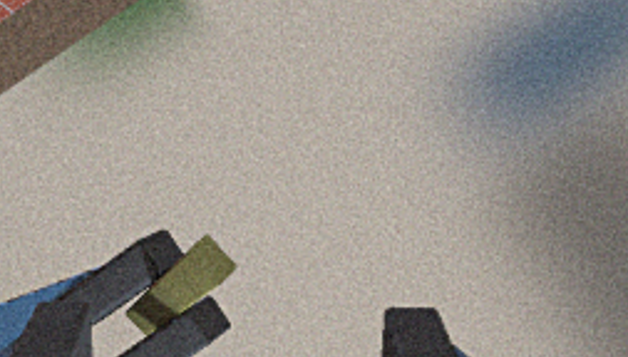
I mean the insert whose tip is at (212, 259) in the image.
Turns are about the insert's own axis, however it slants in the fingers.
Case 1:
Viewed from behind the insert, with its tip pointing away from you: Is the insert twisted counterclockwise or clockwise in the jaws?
Clockwise

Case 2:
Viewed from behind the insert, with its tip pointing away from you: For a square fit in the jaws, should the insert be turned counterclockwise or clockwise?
Counterclockwise
